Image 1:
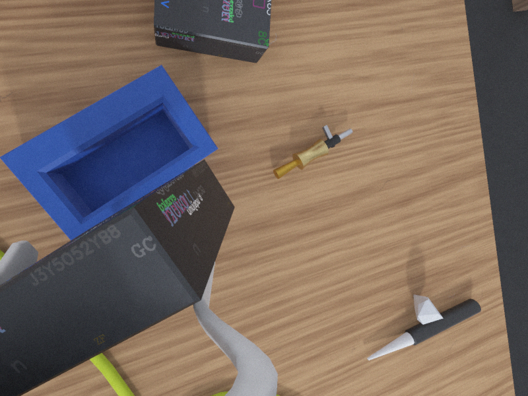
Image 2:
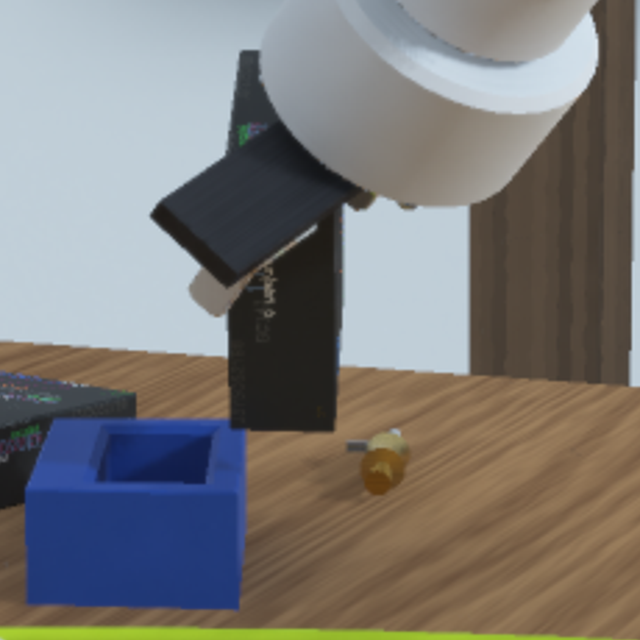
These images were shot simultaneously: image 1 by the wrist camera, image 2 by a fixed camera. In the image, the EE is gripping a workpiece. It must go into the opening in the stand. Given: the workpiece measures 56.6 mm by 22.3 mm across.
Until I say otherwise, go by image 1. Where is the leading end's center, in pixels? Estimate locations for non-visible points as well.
(161, 217)
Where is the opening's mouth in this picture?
(123, 158)
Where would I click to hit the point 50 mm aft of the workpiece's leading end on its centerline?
(96, 279)
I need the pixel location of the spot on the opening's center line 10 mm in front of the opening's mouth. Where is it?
(120, 157)
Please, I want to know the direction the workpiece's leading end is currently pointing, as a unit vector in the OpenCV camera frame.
[0.01, -0.25, 0.97]
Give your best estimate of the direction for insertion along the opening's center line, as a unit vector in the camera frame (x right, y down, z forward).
[-0.29, -0.06, 0.96]
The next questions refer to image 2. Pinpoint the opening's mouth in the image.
(154, 452)
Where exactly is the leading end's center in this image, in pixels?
(288, 366)
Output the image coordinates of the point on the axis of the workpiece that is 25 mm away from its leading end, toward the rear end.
(287, 271)
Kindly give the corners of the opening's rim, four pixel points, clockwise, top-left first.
(109, 425), (212, 426), (204, 481), (92, 480)
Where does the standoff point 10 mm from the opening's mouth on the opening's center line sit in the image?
(154, 410)
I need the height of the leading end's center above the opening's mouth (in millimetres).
20.6 mm
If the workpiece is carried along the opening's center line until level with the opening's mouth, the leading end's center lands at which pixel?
(288, 454)
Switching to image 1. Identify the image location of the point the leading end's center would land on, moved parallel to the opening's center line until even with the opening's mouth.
(163, 212)
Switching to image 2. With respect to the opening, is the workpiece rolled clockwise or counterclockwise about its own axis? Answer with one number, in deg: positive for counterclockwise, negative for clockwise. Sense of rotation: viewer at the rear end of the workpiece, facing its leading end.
-2
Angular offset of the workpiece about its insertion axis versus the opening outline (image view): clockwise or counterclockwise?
clockwise
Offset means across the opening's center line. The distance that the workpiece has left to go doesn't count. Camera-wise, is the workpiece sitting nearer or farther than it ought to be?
nearer
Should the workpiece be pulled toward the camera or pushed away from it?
pushed
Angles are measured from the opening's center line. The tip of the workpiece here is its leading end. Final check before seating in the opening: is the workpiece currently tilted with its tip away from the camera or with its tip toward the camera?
It is tilted with its tip 21° away from the camera.
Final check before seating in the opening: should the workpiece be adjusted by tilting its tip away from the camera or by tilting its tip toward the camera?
It should be adjusted by tilting its tip 21° toward the camera.
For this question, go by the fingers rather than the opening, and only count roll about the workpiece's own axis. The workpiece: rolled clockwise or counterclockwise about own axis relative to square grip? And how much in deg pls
Counterclockwise, 31°
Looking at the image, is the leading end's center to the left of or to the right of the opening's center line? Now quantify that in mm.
Right, 29.9 mm
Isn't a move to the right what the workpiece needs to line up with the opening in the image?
No
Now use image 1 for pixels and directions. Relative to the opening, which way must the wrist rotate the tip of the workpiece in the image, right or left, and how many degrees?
Left, 17 degrees
